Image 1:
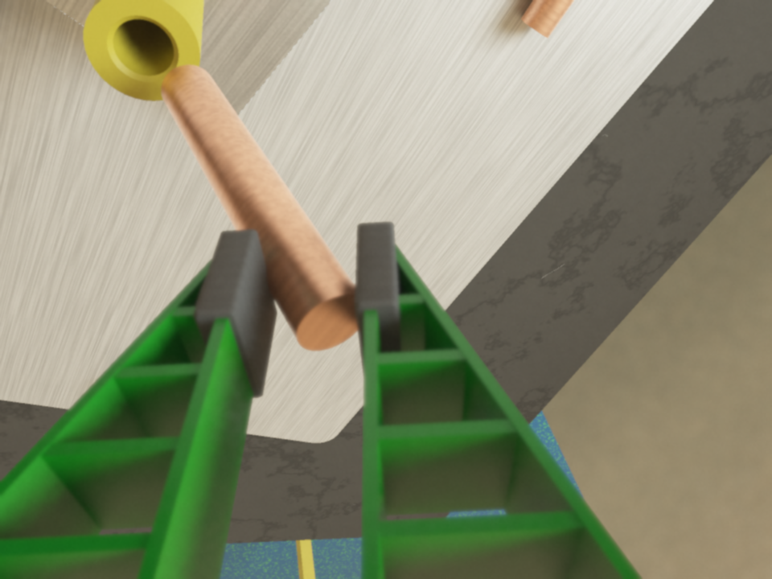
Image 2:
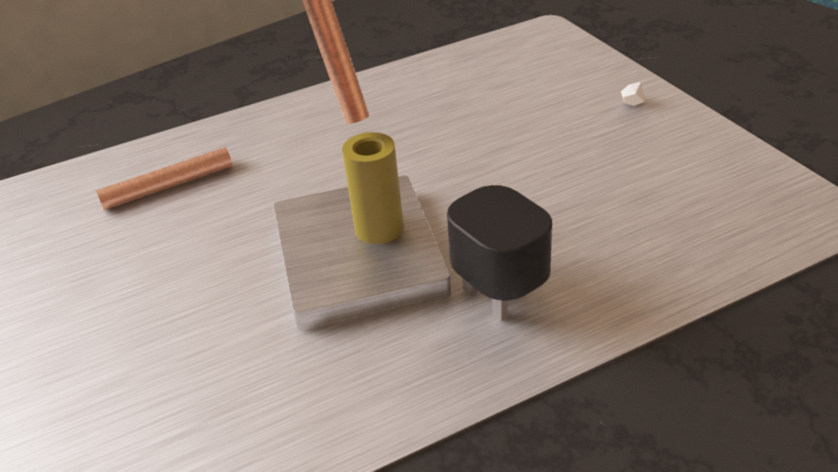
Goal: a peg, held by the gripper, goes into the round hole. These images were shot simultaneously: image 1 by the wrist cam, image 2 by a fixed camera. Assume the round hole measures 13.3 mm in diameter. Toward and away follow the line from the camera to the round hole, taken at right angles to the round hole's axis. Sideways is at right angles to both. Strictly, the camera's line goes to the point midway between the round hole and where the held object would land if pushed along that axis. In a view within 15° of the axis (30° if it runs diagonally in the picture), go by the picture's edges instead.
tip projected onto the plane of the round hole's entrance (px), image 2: (360, 135)
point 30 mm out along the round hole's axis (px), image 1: (129, 109)
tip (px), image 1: (188, 90)
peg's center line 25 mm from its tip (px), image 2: (340, 68)
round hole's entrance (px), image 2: (368, 146)
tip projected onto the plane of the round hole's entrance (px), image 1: (190, 73)
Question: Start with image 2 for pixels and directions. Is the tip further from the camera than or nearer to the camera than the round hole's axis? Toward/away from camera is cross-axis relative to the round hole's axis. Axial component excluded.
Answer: further
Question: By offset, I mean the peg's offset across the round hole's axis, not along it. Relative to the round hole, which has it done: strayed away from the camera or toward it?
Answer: away
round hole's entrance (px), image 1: (143, 50)
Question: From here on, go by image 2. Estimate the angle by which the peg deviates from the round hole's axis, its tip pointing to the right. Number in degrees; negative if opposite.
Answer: 11
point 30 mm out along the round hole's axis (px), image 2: (360, 90)
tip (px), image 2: (357, 118)
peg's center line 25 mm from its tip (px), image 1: (223, 146)
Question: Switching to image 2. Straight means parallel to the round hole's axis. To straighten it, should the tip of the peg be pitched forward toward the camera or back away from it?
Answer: The tip should be pitched back away from the camera.
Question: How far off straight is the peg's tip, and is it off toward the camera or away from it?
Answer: 14°, toward the camera
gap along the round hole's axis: 9.6 mm
